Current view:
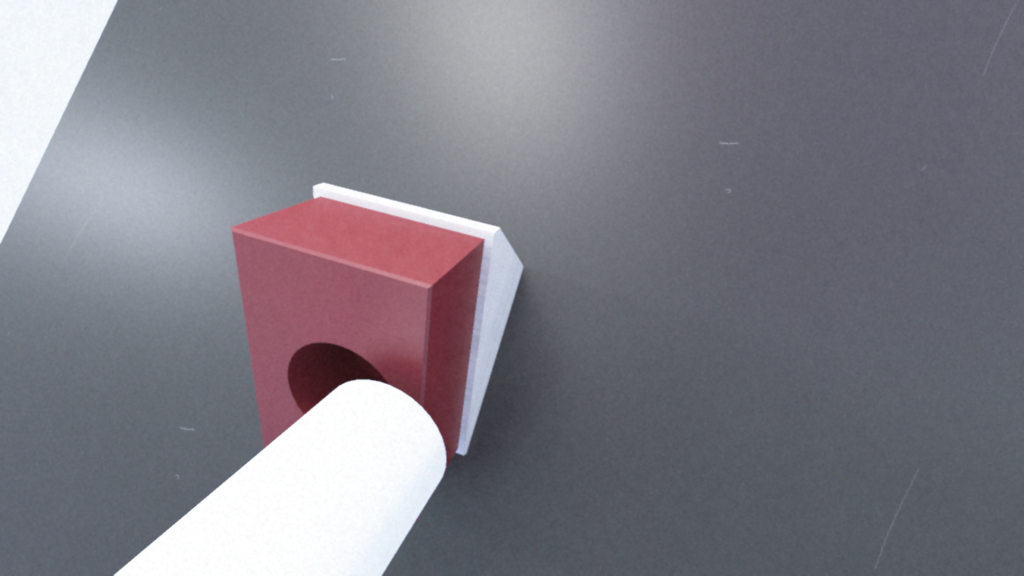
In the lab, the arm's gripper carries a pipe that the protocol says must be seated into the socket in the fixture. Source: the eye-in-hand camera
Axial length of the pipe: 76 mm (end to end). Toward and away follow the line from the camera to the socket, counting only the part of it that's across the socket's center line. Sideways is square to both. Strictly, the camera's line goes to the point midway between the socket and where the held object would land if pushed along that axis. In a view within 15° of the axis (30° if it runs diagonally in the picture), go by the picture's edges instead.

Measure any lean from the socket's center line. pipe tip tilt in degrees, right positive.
2
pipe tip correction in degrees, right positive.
-2
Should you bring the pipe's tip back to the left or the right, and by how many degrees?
The left, 2°
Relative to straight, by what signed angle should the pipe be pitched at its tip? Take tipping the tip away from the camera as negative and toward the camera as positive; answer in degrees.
+2°
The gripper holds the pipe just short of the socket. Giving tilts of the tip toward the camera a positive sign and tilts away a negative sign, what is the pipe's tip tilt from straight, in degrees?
-2°
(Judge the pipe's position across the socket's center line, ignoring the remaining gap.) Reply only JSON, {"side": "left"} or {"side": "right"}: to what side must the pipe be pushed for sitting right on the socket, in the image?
{"side": "left"}
